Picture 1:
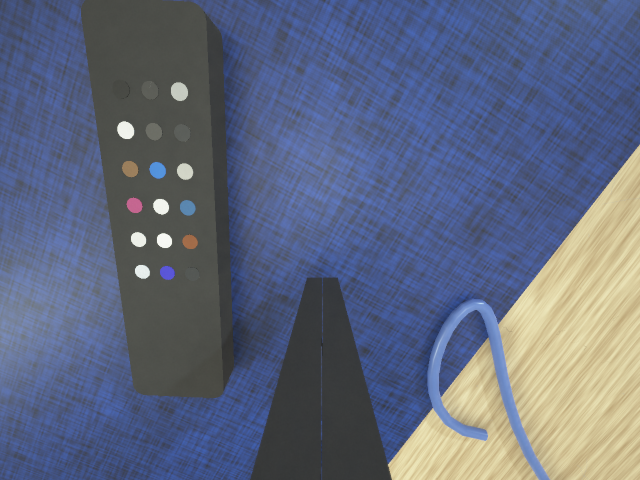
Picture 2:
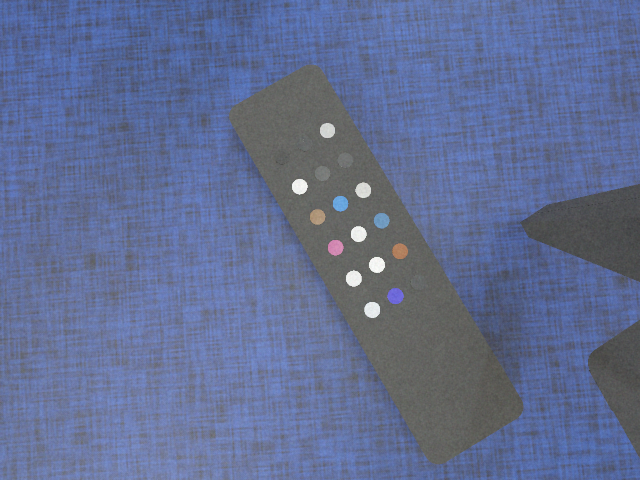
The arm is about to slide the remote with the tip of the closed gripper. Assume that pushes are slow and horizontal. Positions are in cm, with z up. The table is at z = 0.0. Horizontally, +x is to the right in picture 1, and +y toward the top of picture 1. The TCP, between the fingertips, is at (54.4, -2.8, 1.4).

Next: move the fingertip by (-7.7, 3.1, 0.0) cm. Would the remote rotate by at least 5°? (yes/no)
no

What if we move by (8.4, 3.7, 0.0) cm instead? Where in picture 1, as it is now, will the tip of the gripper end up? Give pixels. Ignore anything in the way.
(500, 210)
